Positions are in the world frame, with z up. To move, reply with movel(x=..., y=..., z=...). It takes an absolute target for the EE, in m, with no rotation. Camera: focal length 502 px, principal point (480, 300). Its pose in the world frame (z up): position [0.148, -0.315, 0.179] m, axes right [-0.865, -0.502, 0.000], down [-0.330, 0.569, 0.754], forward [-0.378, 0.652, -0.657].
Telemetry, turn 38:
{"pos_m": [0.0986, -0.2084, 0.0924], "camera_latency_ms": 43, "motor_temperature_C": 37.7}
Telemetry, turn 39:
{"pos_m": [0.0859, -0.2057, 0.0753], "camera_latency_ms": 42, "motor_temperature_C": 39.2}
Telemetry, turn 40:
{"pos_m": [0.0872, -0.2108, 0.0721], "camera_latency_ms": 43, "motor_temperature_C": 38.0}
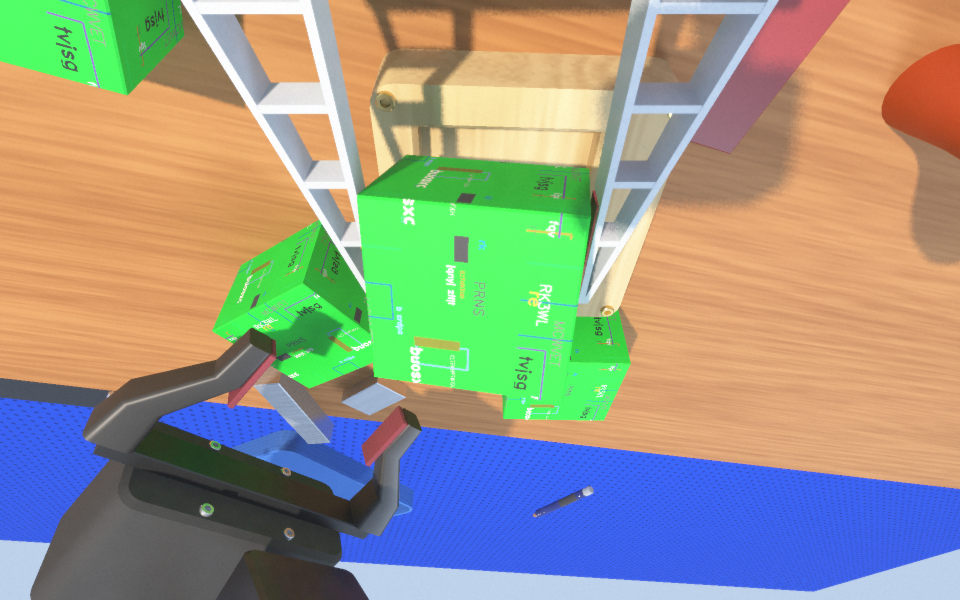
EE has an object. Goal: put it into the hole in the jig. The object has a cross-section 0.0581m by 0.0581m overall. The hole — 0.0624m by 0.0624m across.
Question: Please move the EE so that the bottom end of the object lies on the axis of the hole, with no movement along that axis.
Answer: movel(x=0.0810, y=-0.2102, z=0.0721)
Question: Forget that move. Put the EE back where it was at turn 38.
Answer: movel(x=0.0986, y=-0.2084, z=0.0924)
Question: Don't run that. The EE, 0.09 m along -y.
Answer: movel(x=0.0872, y=-0.3008, z=0.0721)
